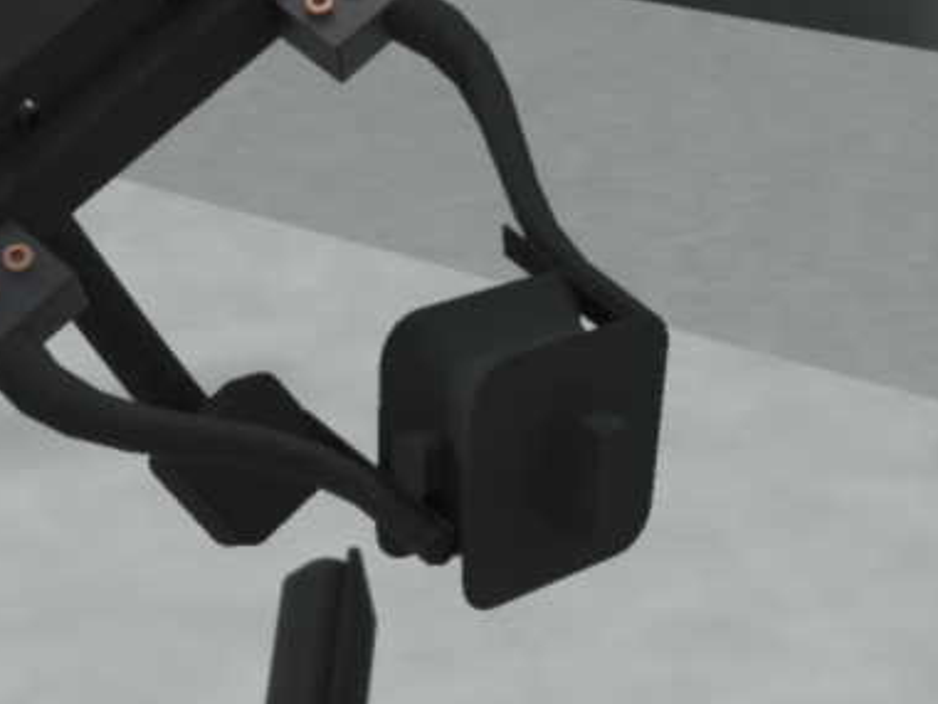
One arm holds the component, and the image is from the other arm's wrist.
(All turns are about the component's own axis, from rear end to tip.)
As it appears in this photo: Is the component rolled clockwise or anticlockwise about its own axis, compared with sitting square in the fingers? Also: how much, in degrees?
Clockwise, 29 deg

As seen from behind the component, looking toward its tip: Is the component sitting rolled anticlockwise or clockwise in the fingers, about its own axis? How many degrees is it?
Anticlockwise, 29 deg
